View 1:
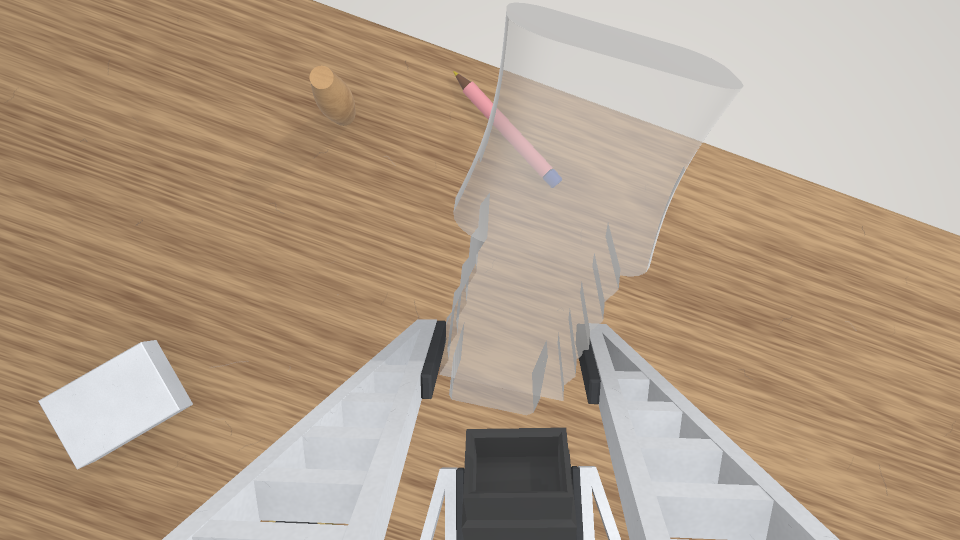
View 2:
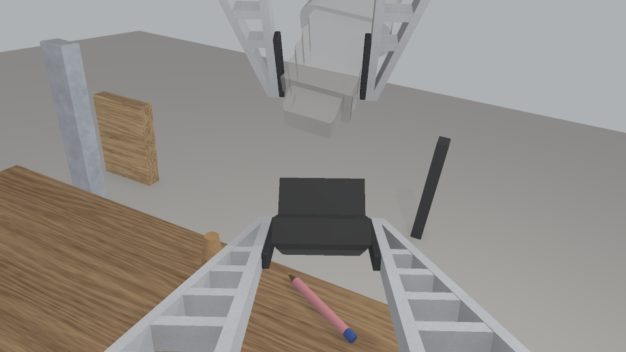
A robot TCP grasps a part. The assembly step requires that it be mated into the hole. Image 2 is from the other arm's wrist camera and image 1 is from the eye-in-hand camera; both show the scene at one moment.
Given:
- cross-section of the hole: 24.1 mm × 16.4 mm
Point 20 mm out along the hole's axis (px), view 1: [515, 419]
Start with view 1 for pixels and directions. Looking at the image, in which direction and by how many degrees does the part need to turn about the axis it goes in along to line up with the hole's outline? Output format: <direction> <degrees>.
counterclockwise 2
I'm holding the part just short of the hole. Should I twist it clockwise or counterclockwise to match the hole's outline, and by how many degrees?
Counterclockwise, 2 degrees.
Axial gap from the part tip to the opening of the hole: 26.2 mm
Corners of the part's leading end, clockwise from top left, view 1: [455, 364], [525, 379], [526, 415], [451, 399]
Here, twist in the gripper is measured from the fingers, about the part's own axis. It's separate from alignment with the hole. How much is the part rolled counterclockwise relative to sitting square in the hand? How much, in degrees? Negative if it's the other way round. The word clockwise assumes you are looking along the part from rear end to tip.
+1
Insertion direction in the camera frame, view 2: [-0.02, 0.96, -0.28]
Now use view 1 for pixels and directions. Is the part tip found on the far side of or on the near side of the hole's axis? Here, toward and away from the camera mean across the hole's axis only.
Far side
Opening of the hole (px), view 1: [516, 461]
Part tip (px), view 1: [490, 389]
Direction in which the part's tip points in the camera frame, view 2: [-0.33, 0.87, -0.36]
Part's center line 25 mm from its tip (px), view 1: [518, 316]
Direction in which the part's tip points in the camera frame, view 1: [-0.25, 0.79, 0.57]
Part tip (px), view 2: [307, 124]
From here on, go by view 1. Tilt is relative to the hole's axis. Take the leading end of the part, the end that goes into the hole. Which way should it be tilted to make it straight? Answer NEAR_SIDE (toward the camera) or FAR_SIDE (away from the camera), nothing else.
FAR_SIDE
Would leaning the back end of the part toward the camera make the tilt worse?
No
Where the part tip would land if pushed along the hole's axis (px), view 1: [494, 446]
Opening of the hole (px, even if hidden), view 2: [321, 185]
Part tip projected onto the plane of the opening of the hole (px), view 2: [305, 189]
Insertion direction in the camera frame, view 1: [0.06, 0.74, 0.67]
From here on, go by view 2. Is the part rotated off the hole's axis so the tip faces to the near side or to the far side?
Near side
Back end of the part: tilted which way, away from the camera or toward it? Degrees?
Away from the camera, 6°
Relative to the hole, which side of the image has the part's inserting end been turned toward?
Left
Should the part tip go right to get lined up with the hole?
Yes
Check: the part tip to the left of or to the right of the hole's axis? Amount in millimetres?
6.0 mm left
